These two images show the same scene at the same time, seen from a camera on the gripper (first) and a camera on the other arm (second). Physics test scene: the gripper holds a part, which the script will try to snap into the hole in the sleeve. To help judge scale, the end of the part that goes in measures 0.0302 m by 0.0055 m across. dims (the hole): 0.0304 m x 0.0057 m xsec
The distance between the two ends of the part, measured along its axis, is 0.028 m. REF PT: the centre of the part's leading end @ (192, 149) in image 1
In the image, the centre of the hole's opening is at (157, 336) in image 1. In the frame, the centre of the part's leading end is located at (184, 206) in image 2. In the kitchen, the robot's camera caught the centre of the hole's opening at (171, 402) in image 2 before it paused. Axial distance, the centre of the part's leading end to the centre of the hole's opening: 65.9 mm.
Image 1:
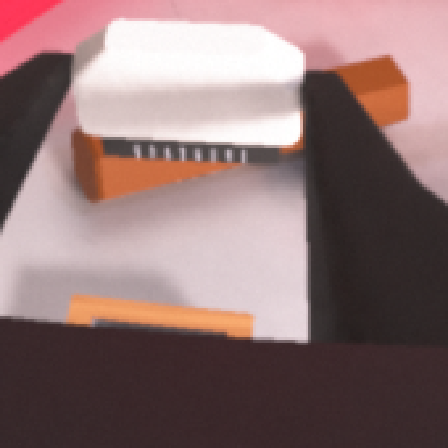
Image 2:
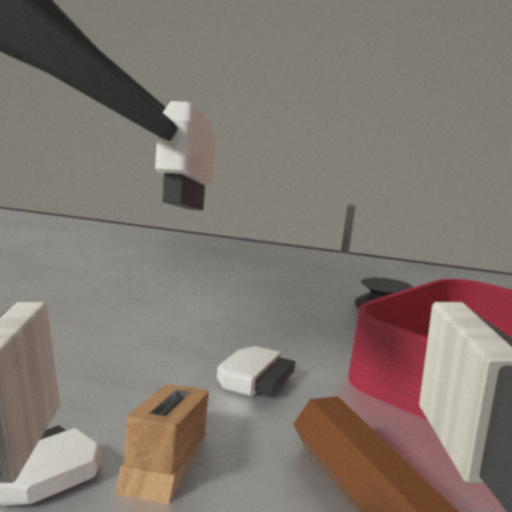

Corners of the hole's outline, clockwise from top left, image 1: (92, 317), (226, 332), (224, 354), (88, 339)
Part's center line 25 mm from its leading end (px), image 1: (186, 50)
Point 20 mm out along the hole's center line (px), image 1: (155, 289)
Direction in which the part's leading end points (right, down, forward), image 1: [-0.03, 0.68, 0.73]
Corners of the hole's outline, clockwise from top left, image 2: (149, 413), (176, 389), (191, 392), (165, 416)
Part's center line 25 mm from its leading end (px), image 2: (189, 121)
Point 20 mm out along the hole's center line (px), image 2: (176, 346)
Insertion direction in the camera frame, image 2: [-0.11, 0.96, 0.25]
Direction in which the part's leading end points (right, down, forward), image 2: [-0.08, 0.98, 0.20]
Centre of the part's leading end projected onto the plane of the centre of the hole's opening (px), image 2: (167, 408)
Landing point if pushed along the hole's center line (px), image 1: (192, 336)
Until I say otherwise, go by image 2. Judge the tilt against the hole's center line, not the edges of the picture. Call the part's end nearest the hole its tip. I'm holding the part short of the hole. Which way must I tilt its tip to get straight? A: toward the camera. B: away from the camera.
B
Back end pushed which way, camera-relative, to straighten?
Toward the camera.
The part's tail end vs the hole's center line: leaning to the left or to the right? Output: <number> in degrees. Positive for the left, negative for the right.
+1
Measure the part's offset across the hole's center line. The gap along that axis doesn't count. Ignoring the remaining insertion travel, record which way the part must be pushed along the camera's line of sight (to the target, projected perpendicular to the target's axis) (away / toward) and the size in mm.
Away, 8 mm
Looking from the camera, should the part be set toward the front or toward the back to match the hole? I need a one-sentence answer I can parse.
It should be set toward the back.
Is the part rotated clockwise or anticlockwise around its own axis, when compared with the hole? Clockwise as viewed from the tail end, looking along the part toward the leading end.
Anticlockwise
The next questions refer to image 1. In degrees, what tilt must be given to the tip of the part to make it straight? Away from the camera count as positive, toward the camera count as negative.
-2°
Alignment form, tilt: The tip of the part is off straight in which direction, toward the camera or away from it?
The tip is off straight by 2° away from the camera.
